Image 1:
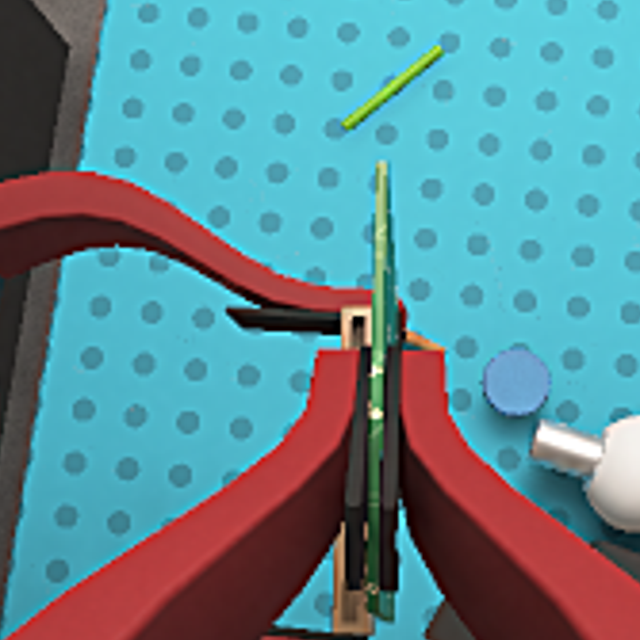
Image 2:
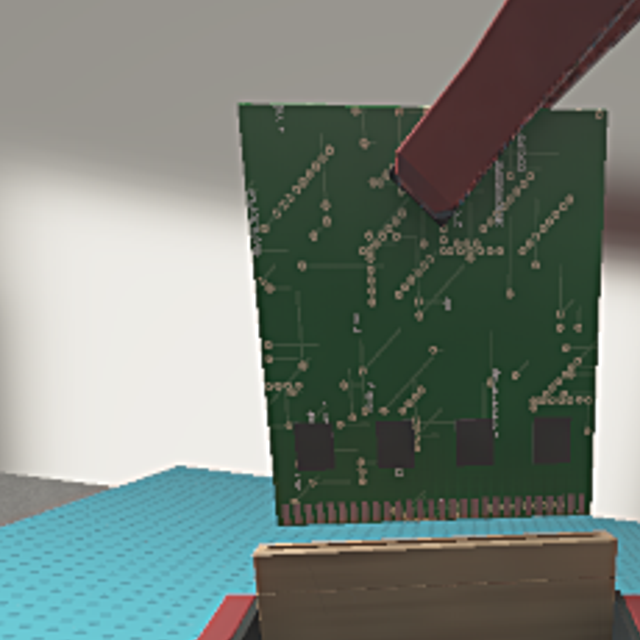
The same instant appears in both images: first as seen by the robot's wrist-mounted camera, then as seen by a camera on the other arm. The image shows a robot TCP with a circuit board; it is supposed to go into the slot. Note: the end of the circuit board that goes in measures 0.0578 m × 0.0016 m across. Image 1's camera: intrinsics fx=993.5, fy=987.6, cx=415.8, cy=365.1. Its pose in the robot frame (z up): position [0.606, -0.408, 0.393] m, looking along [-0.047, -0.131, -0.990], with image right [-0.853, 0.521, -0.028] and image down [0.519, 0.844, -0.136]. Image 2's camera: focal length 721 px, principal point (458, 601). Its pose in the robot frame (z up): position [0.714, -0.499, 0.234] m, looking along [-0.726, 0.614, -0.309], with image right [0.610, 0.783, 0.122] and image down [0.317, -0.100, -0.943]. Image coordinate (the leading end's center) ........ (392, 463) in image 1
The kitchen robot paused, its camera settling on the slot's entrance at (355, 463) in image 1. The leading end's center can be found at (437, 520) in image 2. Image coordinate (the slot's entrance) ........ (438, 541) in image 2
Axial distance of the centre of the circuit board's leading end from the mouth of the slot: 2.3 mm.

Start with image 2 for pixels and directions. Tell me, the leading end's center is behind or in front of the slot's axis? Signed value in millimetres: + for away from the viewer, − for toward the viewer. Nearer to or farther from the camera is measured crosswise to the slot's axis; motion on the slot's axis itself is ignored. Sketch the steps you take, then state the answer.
Leading end at (437, 520), slot at (438, 541)
Gap along the axis ≈ 2.3 mm
Pushed straight in, it lands at (437, 532)
Its miss has a component of 8.7 px away from the viewer
Scale that way ≈ 1.21 px/mm
Offset = 8.7 / 1.21 = 7.2 mm
Answer: 7.2
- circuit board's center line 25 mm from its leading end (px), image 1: (388, 437)
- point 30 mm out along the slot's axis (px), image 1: (342, 430)
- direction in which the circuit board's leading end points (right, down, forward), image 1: [0.01, 0.27, 0.96]
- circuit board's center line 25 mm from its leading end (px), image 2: (433, 379)
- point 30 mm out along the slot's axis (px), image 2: (433, 362)
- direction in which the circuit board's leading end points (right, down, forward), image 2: [0.02, 0.95, 0.30]
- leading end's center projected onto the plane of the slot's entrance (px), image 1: (392, 465)
